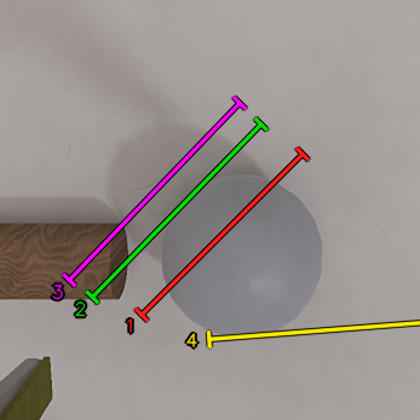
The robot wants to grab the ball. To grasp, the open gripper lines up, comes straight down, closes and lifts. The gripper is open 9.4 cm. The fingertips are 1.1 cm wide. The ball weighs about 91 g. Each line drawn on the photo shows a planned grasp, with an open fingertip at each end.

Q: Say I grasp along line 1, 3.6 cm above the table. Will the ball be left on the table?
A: No.
